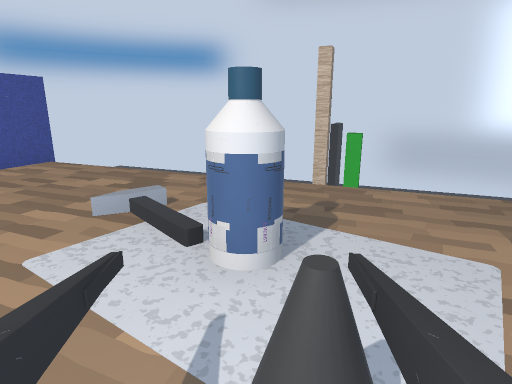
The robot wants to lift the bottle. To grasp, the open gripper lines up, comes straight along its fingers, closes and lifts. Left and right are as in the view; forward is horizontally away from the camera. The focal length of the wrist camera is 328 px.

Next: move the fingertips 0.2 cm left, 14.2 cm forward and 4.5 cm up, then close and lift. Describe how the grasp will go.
It's held firmly, and lifts cleanly.

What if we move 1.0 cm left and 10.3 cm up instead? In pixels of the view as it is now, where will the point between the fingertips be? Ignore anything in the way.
(204, 4)

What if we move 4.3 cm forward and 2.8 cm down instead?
(240, 270)
